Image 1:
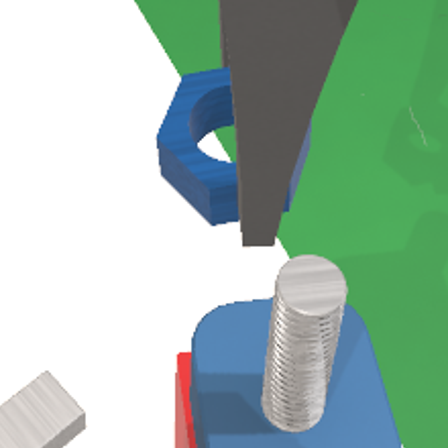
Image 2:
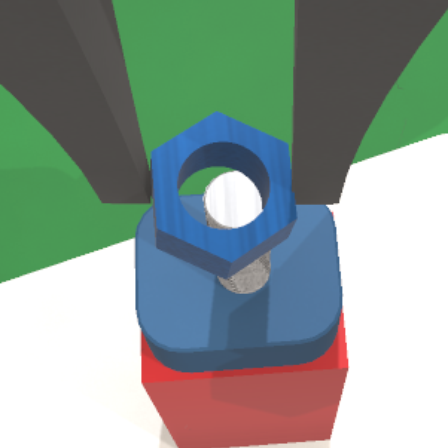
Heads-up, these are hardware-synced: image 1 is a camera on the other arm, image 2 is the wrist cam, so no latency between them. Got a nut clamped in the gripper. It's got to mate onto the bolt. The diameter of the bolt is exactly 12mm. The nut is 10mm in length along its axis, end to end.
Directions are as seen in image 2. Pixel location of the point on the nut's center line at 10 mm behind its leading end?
[223, 185]

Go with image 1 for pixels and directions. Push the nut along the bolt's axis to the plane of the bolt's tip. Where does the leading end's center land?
[227, 281]

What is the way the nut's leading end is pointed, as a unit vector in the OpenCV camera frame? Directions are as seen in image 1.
[0.04, 0.67, 0.74]

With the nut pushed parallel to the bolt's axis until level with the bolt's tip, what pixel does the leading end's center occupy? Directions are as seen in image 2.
[228, 272]

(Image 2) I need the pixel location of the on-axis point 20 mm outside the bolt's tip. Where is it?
[231, 151]

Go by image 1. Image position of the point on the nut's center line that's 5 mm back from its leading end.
[235, 143]

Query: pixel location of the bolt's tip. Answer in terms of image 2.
[236, 199]

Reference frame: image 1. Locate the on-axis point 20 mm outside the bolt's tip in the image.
[323, 207]

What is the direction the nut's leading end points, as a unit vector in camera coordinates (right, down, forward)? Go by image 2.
[-0.14, 0.33, 0.93]

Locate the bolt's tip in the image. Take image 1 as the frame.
[311, 283]

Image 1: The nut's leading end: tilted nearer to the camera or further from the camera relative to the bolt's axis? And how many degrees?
further, 7.8°

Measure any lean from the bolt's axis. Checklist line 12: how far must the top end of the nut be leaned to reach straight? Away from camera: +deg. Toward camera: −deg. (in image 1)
7.8°

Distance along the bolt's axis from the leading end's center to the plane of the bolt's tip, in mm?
30.0 mm

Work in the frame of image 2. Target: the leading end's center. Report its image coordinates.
[219, 207]

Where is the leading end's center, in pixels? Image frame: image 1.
[235, 162]

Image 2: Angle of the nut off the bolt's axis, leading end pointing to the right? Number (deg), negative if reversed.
-6.5

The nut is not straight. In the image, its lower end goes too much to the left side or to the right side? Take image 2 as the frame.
left

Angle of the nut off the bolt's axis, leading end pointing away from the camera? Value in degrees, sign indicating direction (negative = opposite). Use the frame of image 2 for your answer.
5.1

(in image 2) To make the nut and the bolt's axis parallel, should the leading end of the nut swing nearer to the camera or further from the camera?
nearer
